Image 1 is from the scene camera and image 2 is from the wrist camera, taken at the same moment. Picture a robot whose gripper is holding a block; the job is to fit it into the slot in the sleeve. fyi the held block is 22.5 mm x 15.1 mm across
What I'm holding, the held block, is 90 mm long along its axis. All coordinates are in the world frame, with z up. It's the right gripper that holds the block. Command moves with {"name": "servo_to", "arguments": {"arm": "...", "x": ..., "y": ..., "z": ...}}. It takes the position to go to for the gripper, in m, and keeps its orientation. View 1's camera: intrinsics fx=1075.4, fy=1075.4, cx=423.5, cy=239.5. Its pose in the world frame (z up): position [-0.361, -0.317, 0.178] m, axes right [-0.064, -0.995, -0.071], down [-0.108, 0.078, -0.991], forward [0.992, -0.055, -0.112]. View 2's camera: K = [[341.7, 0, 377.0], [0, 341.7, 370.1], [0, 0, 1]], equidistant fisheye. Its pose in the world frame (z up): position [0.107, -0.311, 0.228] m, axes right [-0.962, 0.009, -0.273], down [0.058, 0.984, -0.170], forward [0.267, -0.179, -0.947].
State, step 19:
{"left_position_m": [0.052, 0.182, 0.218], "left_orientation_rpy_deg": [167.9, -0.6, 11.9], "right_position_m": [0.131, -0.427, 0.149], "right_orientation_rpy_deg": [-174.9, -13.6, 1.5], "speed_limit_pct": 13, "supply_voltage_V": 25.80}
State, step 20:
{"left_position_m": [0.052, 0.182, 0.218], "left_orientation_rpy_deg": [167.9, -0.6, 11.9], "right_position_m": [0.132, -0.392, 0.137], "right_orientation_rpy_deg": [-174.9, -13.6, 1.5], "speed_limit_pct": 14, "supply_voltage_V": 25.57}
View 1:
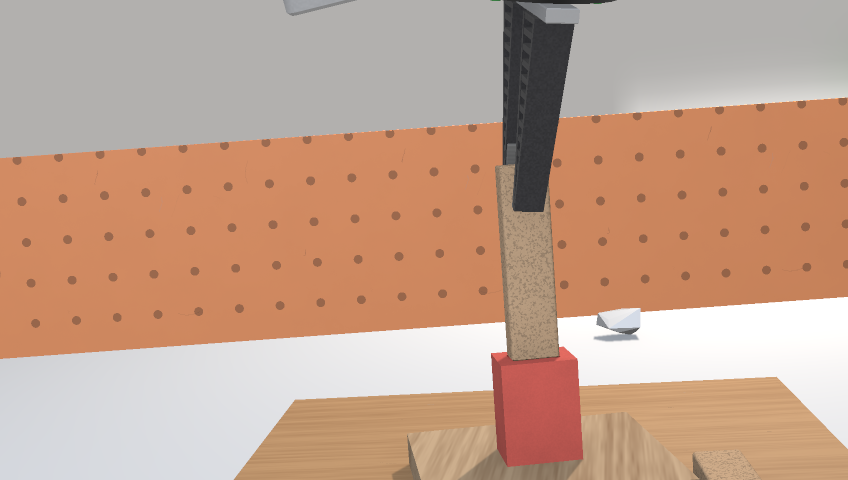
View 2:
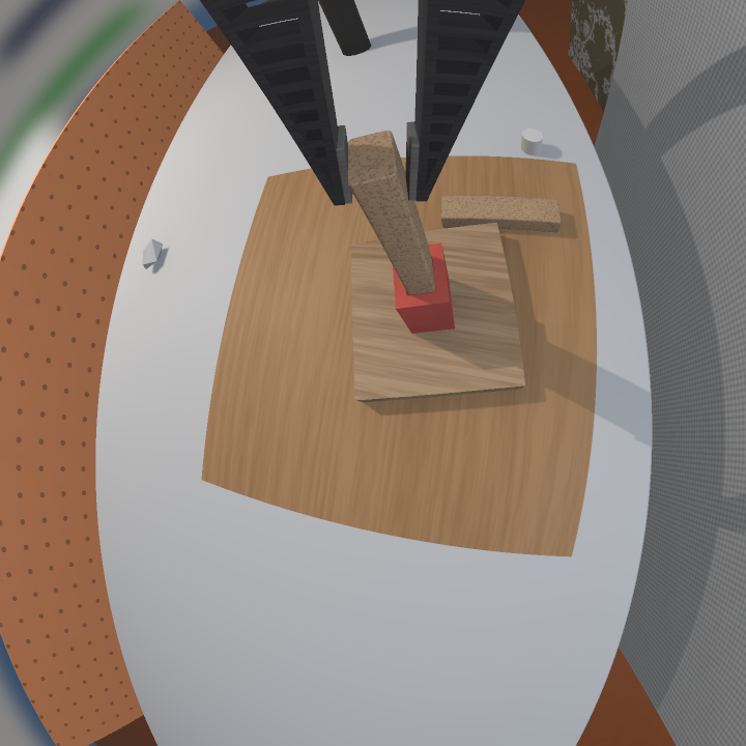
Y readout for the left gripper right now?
0.182 m
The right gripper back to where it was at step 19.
{"name": "servo_to", "arguments": {"arm": "right", "x": 0.131, "y": -0.427, "z": 0.149}}
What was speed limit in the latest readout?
14%
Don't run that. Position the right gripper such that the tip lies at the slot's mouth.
{"name": "servo_to", "arguments": {"arm": "right", "x": 0.132, "y": -0.392, "z": 0.137}}
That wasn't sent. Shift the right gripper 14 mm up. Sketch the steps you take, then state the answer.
Now at [0.132, -0.392, 0.137]
Move by [0.000, 0.000, 0.014]
x: 0.132 + 0.000 = 0.132
y: -0.392 + 0.000 = -0.392
z: 0.137 + 0.014 = 0.151
Final answer: {"name": "servo_to", "arguments": {"arm": "right", "x": 0.132, "y": -0.392, "z": 0.151}}
